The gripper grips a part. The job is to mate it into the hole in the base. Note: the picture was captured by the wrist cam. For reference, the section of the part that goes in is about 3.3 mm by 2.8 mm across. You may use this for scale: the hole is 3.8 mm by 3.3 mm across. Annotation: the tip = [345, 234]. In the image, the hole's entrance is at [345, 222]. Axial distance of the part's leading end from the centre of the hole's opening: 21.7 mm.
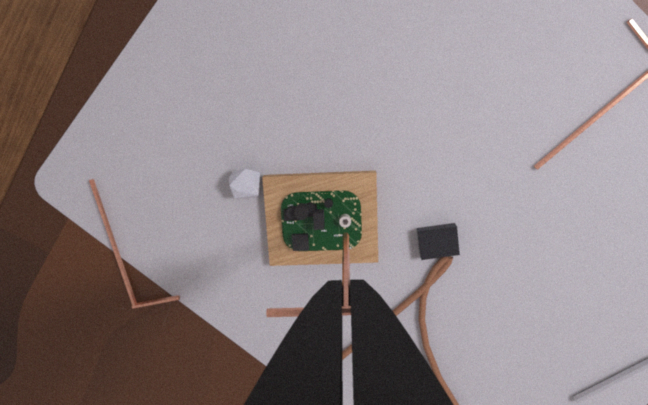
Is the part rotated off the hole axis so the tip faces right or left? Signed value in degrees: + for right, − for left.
0
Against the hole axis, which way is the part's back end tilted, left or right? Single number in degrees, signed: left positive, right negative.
0
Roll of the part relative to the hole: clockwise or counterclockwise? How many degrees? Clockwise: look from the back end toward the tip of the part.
Unclear from this view: probably between 11° clockwise and 31° counterclockwise. A closer look or another angle would help.
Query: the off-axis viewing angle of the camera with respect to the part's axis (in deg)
19
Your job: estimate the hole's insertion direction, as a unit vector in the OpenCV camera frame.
[0.04, -0.26, 0.96]
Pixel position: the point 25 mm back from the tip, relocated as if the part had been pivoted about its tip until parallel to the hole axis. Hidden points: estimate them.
[345, 252]
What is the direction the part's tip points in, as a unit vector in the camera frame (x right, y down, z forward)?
[0.04, -0.26, 0.96]
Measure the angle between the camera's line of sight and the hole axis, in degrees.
18
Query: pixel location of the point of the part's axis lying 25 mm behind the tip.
[345, 252]
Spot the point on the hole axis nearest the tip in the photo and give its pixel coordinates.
[345, 234]
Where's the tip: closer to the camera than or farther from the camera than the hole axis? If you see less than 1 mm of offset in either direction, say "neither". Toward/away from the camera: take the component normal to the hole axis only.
neither
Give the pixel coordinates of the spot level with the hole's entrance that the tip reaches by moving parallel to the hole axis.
[345, 222]
